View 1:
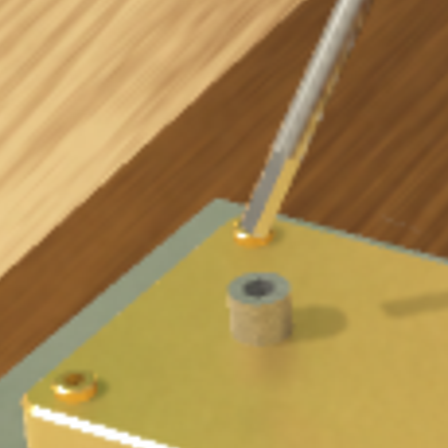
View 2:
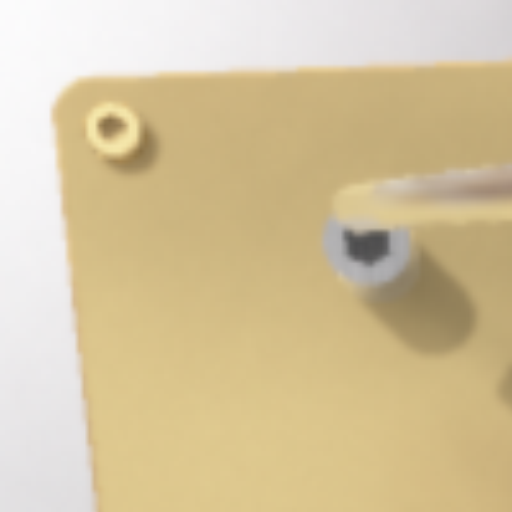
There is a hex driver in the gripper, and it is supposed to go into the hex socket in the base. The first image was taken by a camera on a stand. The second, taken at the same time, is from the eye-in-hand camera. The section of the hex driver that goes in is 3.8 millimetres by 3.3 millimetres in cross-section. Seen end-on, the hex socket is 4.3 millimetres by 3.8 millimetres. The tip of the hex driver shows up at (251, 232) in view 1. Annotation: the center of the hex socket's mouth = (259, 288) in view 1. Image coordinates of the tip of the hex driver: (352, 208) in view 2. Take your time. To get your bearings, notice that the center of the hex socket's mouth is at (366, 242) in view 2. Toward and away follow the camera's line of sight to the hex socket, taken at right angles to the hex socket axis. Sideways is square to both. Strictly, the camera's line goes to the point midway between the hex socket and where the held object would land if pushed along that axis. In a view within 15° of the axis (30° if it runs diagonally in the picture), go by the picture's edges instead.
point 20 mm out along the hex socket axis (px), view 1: (247, 134)
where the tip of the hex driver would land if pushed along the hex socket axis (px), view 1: (255, 286)
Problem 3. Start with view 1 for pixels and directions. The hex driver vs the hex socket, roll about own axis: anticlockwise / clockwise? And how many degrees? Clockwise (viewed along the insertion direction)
Unclear from this view: somewhere between 7.0° clockwise and 21.0° anticlockwise. A closer look or another angle would help.
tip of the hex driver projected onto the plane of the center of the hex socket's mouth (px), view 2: (368, 235)
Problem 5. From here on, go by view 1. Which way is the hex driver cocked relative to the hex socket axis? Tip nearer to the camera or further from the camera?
nearer
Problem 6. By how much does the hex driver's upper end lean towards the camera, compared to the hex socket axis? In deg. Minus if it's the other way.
-14.6
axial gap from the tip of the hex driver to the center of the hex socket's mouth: 0.0072 m
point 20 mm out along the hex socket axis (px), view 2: (320, 164)
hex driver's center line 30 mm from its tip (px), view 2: (485, 195)
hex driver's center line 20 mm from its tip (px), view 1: (322, 74)
